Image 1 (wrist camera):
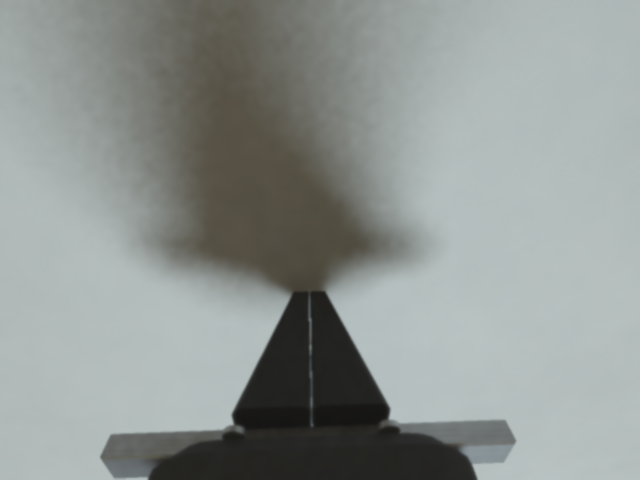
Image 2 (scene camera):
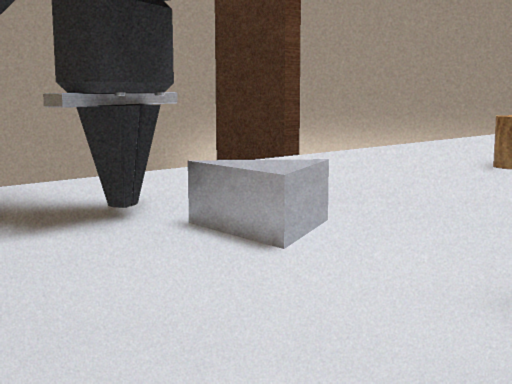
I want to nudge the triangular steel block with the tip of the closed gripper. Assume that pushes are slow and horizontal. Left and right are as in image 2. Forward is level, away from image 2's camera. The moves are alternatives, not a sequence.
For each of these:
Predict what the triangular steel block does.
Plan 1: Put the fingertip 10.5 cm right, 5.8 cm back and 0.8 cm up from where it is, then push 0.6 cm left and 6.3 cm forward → It slides, and turns counterclockwise by about 20° (seen from above).
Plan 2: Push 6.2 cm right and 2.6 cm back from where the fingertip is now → It slides along with almost no turn.
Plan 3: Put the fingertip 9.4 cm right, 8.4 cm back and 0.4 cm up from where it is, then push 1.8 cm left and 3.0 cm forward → It slides, and turns clockwise by about 15° (seen from above).
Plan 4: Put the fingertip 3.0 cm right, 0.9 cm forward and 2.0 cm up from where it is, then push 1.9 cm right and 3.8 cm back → It slides, and turns counterclockwise by about 30° (seen from above).
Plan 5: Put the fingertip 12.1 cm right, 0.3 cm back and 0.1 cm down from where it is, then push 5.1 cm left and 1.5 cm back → It slides, and turns counterclockwise by about 45° (seen from above).
